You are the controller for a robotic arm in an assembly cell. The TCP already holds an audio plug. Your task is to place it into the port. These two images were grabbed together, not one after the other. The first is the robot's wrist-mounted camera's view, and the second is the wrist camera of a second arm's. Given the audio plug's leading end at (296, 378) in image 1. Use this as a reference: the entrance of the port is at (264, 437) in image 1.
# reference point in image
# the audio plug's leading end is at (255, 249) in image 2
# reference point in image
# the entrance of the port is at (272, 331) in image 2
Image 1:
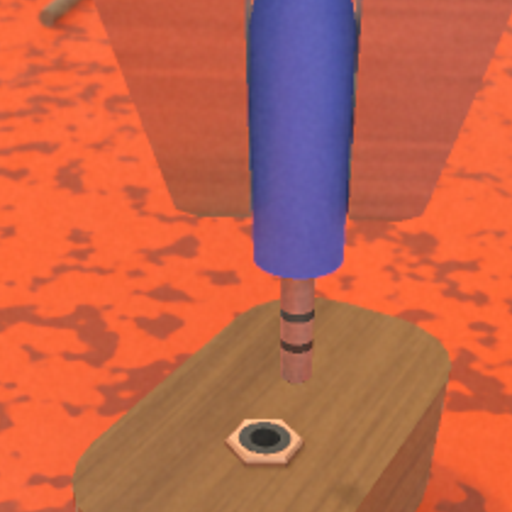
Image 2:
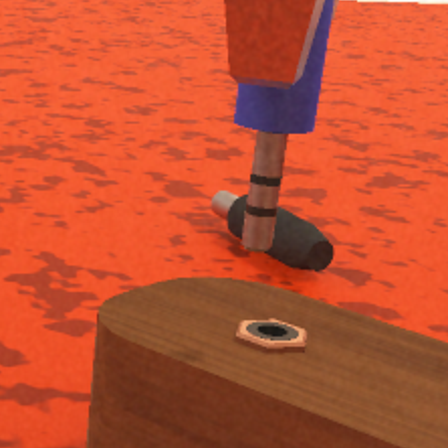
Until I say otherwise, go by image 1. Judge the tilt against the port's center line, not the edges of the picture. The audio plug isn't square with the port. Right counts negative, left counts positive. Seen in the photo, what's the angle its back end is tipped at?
2°
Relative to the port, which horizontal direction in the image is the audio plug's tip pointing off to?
Right
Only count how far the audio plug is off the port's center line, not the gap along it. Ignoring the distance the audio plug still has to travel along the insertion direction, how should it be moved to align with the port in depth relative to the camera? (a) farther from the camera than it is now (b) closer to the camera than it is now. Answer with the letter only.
a
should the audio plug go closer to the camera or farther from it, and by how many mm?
farther from the camera, 3 mm
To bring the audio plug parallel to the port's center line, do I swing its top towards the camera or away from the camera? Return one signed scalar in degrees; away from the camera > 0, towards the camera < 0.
0
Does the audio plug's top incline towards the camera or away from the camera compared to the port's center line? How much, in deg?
0 degrees
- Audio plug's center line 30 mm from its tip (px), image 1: (301, 82)
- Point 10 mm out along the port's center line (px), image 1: (267, 366)
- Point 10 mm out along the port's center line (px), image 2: (284, 250)
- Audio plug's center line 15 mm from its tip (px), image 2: (274, 116)
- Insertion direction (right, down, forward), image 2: [-0.07, 0.89, 0.45]
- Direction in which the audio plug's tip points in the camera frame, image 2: [-0.08, 0.91, 0.41]
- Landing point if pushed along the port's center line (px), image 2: (243, 335)
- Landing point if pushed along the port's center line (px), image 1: (290, 454)
